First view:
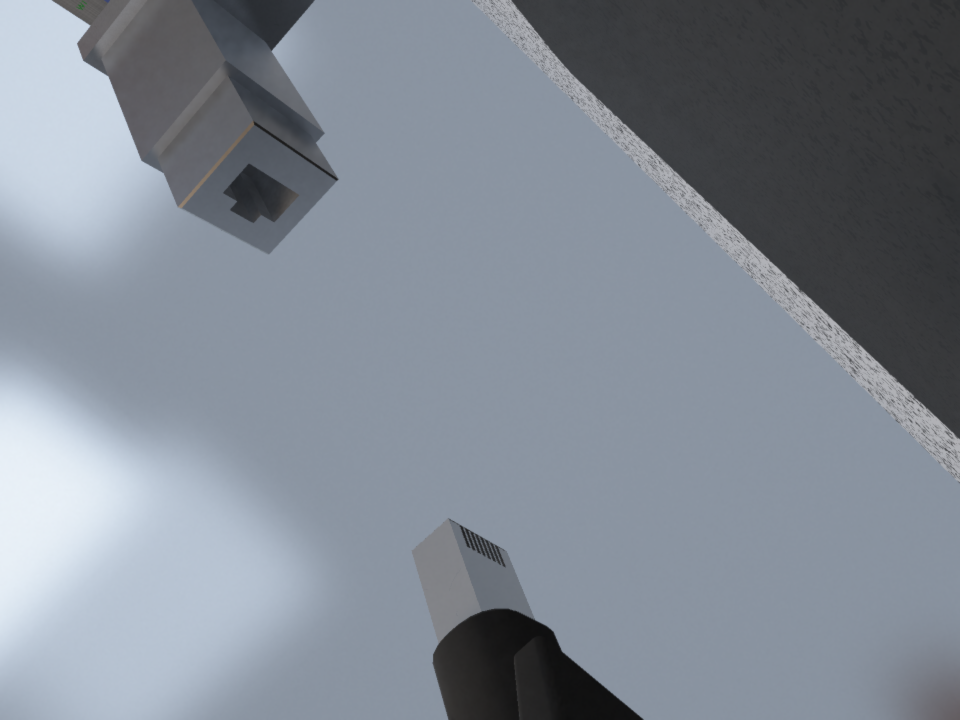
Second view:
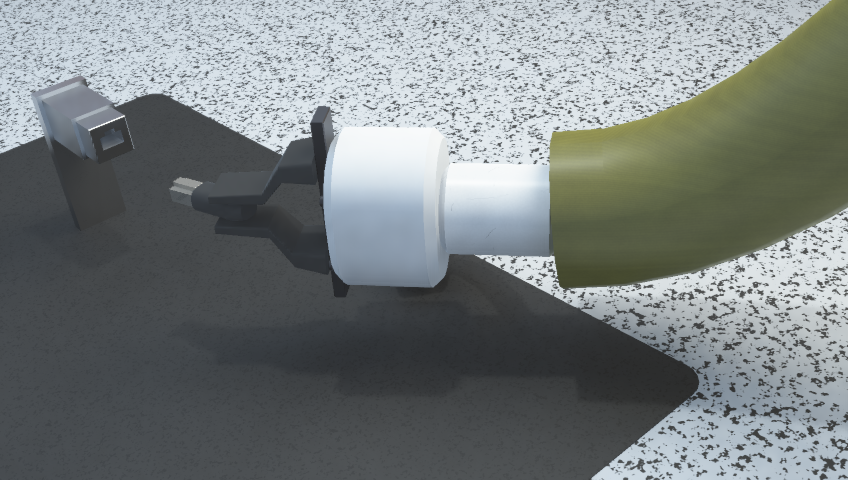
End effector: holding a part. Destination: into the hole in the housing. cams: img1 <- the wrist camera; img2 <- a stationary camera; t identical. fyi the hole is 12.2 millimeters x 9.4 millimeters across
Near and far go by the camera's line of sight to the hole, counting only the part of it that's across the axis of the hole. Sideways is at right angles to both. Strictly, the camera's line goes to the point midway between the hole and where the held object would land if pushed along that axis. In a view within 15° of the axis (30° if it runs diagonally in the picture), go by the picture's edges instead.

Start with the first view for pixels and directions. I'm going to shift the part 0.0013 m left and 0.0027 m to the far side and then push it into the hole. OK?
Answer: No. That move goes the wrong way. Tilt the part's rear end 7° right and 16° to the far side, pivoting on its tip. Move the part 0.0013 m left and 0.0027 m to the near side. Then slide it straight in.

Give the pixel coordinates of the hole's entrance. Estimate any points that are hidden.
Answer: [262, 194]

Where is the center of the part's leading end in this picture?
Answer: [459, 549]

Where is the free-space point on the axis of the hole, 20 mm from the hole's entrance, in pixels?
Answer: [298, 262]

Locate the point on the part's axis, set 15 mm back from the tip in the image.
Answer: [494, 646]

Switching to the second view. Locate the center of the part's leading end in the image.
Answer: [178, 189]

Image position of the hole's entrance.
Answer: [112, 140]

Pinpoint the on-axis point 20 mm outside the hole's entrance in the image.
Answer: [129, 151]

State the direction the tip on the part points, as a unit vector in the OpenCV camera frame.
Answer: [-0.84, -0.23, 0.49]

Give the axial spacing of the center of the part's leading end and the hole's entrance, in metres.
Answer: 0.0780 m

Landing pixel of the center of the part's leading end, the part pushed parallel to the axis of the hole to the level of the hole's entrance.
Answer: [106, 142]

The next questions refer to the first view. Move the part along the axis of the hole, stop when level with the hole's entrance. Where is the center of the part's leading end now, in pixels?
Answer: [274, 201]
